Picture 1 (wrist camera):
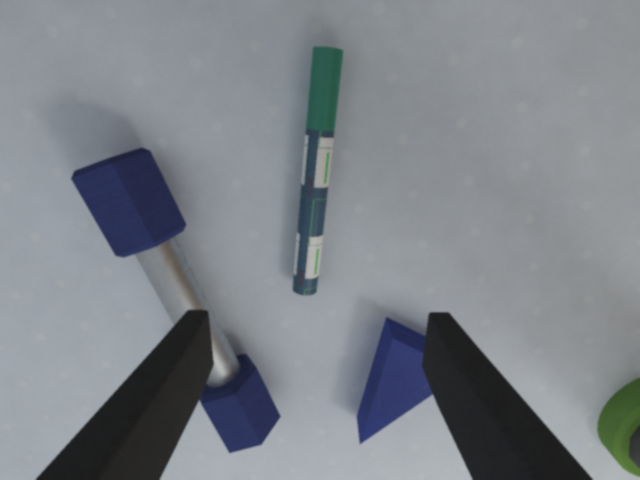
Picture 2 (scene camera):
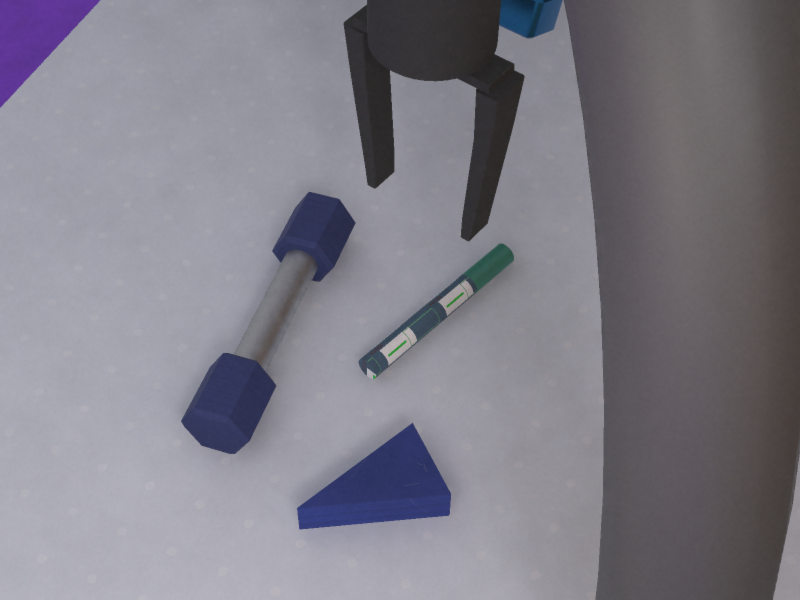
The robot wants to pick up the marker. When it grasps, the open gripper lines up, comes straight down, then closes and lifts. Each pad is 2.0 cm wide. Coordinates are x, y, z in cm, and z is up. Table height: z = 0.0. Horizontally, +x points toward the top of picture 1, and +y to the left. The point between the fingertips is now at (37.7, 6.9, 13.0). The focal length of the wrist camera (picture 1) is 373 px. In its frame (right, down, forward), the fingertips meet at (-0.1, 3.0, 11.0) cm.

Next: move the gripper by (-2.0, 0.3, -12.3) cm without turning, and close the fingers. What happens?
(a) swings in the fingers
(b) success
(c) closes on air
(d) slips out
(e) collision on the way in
b

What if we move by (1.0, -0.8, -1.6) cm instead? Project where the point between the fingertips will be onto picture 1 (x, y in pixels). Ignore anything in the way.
(343, 284)

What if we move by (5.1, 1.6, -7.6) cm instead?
(282, 139)

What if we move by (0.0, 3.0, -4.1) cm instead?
(244, 278)

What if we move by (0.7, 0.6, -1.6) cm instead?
(299, 292)
